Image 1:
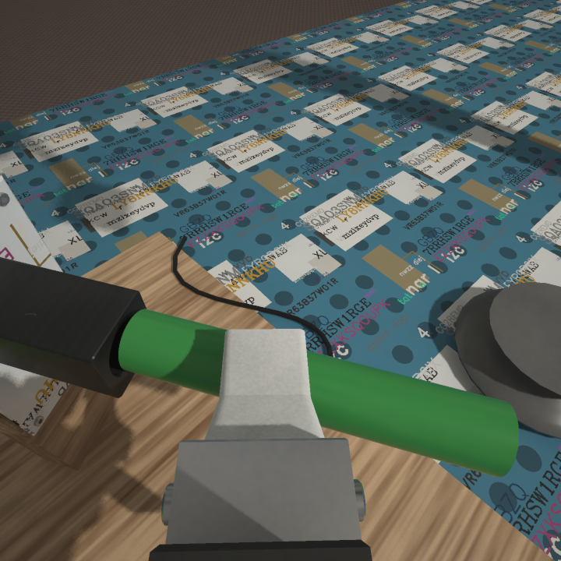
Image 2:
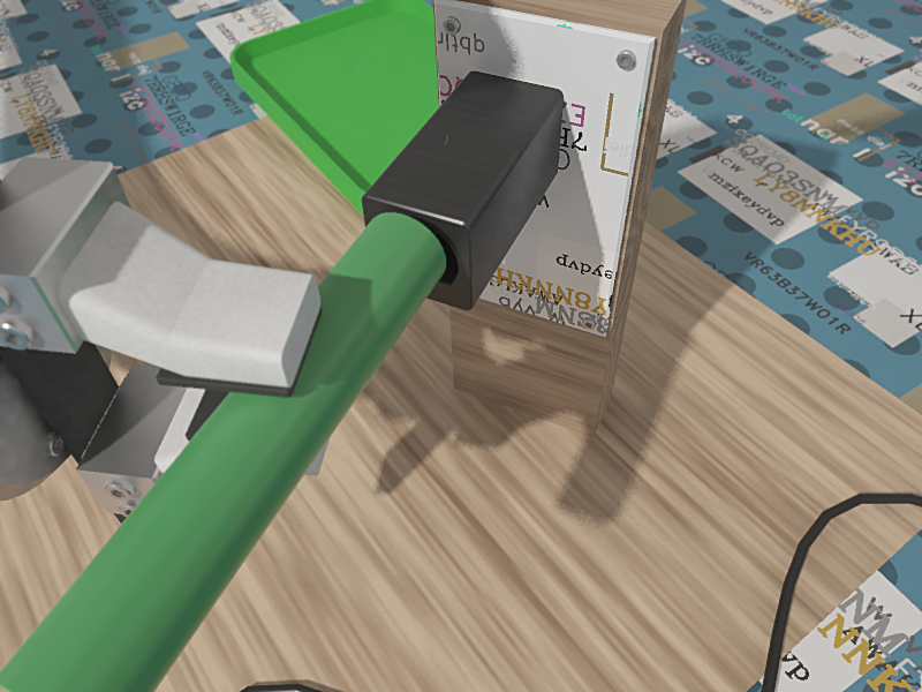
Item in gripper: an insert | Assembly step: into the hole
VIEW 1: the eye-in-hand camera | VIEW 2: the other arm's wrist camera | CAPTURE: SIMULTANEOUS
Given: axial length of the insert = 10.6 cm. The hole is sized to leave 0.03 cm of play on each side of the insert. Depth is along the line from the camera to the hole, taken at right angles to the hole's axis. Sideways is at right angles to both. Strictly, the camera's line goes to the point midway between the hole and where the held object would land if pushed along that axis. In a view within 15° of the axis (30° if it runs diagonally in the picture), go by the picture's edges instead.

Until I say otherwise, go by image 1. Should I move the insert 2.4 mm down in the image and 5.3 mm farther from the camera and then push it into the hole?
Yes. It's already straight, so go ahead.
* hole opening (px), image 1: (129, 345)
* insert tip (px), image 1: (137, 339)
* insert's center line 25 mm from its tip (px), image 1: (213, 360)
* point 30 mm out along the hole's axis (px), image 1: (216, 369)
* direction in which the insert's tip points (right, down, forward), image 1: [-0.96, -0.22, 0.16]
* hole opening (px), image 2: (417, 256)
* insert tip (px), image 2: (406, 249)
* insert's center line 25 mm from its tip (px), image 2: (347, 326)
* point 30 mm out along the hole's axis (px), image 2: (350, 347)
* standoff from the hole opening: 4.6 mm
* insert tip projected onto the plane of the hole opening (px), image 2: (415, 236)
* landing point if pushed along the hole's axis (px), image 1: (124, 335)
